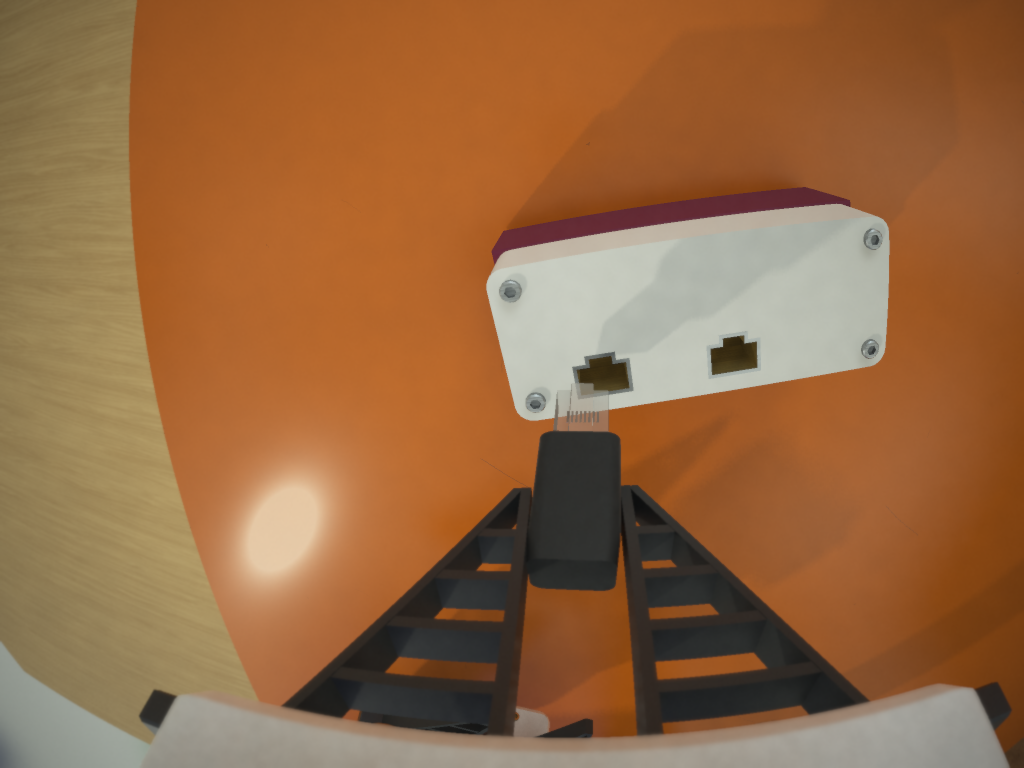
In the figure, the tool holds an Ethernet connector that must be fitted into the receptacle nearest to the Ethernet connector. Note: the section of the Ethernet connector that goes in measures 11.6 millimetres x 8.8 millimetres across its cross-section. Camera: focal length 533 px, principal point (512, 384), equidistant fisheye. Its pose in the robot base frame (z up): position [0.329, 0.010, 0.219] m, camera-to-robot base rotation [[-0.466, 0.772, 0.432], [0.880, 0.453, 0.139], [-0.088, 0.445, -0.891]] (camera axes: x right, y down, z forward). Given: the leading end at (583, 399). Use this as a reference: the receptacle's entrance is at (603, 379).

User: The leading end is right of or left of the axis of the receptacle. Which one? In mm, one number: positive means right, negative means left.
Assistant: -5.4
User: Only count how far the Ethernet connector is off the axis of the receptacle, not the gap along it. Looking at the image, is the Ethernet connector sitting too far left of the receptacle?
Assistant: Yes
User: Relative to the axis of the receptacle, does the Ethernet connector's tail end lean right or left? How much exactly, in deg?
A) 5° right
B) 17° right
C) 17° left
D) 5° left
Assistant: D
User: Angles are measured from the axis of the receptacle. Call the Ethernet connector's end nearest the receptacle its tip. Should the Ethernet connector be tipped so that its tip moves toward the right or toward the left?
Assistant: Its tip should move toward the left.
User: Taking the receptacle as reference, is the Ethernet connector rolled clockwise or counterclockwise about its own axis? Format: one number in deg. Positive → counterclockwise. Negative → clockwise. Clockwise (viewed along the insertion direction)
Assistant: -8
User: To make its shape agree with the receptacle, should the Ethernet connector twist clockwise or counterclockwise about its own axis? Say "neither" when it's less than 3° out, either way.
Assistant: Counterclockwise
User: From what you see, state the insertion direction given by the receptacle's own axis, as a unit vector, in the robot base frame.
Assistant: [0.00, 0.00, -1.00]
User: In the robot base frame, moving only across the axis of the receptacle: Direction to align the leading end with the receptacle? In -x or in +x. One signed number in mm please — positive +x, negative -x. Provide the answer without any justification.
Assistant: -3.3
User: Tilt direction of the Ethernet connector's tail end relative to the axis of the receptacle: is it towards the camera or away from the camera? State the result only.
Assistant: Away
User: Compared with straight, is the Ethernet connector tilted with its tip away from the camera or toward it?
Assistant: It's tilted with its tip toward the camera.
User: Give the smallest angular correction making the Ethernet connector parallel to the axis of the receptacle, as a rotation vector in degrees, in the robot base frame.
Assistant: [6, -17, 0]
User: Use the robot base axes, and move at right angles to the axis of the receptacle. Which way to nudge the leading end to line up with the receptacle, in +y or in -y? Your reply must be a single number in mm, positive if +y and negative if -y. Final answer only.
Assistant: 4.2
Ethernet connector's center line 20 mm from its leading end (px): (579, 469)
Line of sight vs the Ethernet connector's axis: 45°
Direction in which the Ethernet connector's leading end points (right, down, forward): [0.13, -0.69, 0.71]
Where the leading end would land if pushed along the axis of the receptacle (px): (581, 381)
